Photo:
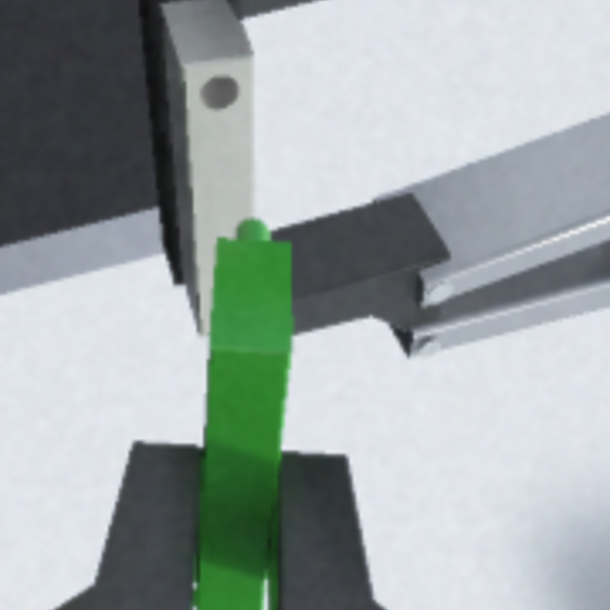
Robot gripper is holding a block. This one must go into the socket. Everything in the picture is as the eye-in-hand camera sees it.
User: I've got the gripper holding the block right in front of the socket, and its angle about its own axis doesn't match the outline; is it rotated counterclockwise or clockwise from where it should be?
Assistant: It's rotated 6.0° clockwise from where it should be.

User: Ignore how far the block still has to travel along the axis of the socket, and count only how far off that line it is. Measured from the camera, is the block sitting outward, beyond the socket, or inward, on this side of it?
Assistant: Outward

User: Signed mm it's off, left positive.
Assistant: 3.7 mm

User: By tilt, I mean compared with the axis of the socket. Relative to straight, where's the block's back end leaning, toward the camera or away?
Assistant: It's leaning toward the camera.

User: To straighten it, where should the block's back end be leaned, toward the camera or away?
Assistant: It should be leaned away from the camera.

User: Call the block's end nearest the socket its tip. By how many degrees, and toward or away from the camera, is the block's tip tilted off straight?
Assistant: 18.0 degrees, away from the camera.

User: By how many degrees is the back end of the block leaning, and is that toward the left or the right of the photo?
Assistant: 11.1°, toward the left.
